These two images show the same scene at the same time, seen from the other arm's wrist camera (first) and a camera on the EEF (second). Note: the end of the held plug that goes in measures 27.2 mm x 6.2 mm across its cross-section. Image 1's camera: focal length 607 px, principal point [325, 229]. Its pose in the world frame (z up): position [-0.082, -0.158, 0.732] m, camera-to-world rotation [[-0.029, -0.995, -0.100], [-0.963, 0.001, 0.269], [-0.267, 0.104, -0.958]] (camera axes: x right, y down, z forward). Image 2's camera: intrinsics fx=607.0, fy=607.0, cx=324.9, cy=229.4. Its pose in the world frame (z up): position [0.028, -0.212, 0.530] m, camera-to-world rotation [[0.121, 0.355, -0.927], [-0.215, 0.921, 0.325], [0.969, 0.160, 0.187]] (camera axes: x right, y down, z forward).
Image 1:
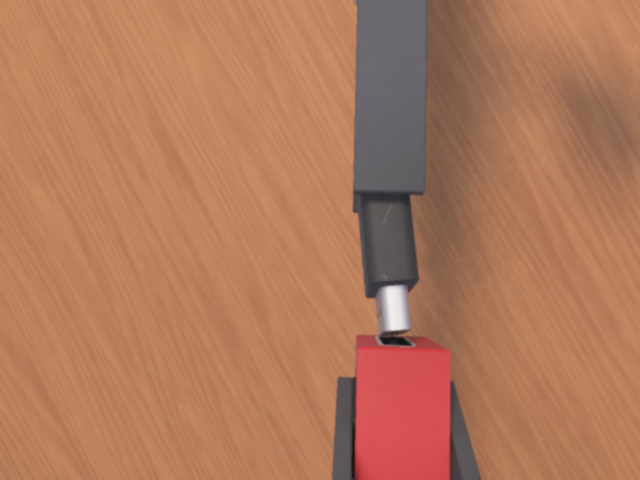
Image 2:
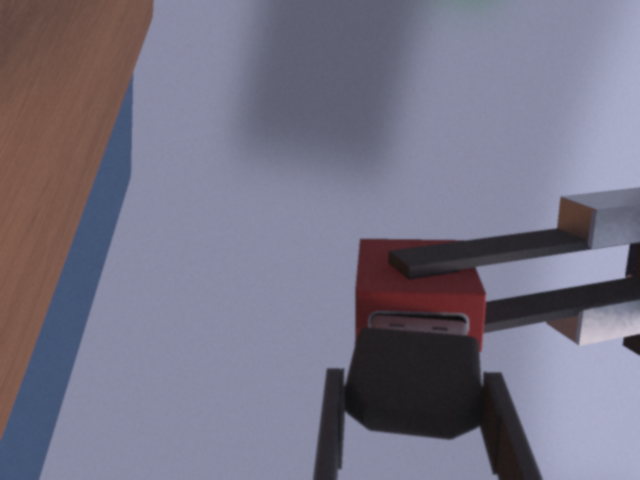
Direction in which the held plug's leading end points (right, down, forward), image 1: [0.07, 0.97, -0.21]
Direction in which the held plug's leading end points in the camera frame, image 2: [0.19, -0.41, 0.89]
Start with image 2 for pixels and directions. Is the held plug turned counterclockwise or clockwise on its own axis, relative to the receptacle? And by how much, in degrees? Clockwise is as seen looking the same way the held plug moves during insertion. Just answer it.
0°
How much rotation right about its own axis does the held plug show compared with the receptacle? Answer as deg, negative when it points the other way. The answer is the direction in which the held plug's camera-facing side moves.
0
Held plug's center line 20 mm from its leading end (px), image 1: [385, 249]
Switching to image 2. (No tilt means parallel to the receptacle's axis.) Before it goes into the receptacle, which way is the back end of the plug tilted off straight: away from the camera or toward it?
The back end is tilted 5° away from the camera.
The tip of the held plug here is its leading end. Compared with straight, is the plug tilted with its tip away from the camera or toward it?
It's tilted with its tip toward the camera.
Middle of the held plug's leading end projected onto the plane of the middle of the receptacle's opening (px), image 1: [393, 340]
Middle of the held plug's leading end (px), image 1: [394, 333]
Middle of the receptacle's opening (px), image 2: [418, 324]
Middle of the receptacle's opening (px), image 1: [393, 340]
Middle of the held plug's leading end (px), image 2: [418, 327]
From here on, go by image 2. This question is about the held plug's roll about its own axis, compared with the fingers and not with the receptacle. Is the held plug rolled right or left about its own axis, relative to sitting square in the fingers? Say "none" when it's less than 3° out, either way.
none
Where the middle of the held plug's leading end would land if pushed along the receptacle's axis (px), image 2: [418, 324]
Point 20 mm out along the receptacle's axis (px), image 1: [395, 255]
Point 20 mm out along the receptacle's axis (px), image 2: [422, 359]
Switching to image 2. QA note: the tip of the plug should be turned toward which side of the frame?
Left
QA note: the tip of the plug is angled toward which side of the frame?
Right
